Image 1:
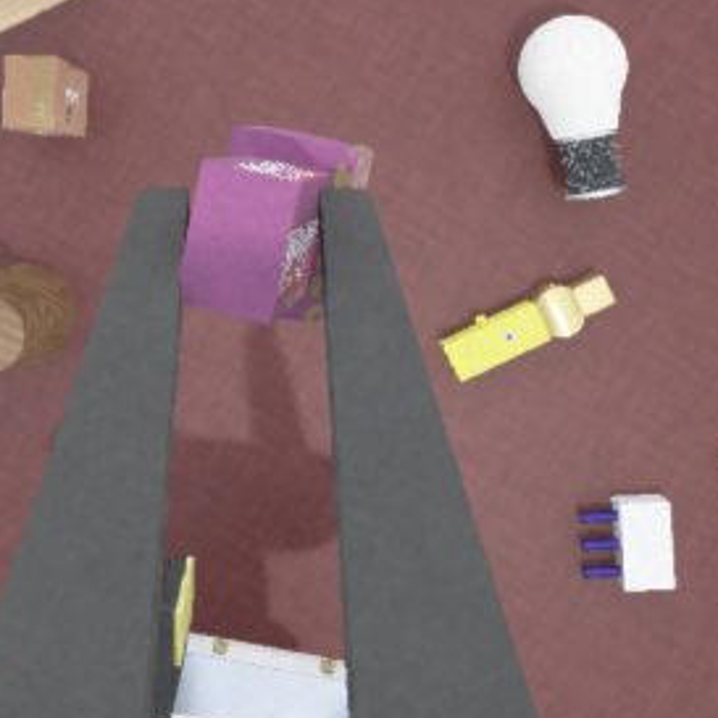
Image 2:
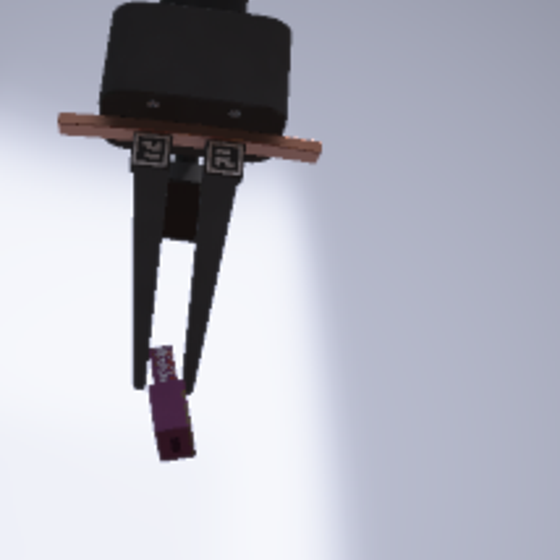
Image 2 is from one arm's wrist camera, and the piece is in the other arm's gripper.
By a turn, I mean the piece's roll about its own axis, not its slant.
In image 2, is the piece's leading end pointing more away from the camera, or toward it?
Toward
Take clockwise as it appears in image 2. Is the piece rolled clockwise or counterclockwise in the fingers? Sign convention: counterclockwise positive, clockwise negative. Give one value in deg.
12
